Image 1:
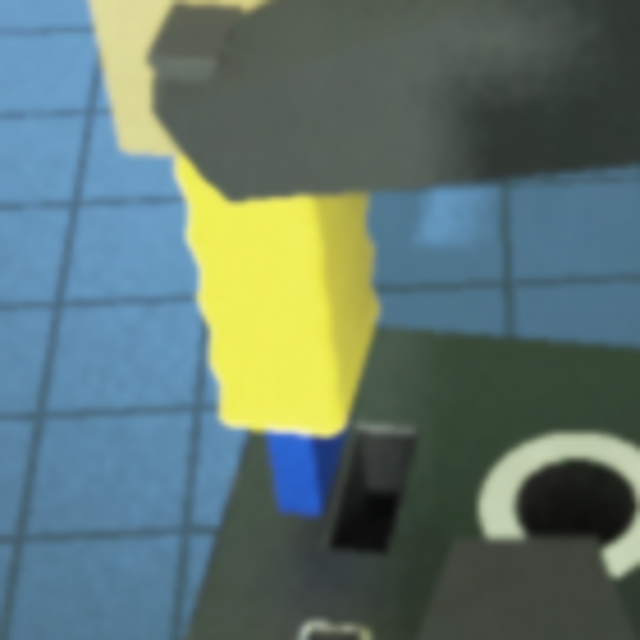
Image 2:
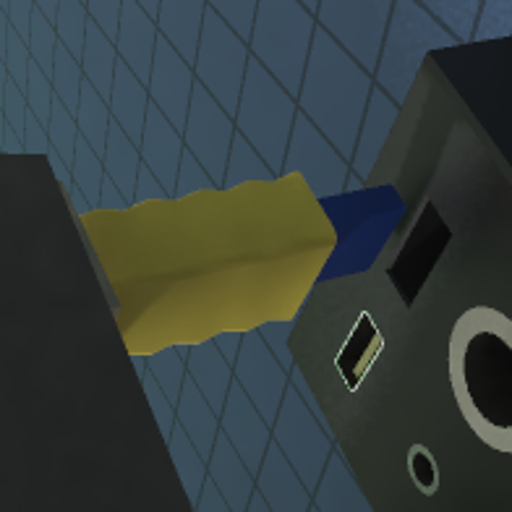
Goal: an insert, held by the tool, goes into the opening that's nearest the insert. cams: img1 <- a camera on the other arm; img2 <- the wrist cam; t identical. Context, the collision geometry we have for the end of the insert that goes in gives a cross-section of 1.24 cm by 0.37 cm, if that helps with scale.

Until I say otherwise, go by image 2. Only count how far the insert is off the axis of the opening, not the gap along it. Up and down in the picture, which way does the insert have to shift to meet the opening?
Down
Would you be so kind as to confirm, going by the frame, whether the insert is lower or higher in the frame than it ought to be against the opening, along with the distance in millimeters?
Higher, 4.2 mm
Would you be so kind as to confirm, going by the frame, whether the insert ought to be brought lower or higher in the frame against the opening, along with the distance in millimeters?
Lower, 4.2 mm
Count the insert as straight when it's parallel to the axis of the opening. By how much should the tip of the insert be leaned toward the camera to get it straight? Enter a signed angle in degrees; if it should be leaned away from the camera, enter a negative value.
3°
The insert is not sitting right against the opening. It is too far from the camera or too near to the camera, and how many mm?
Too far from the camera, by 2.5 mm.
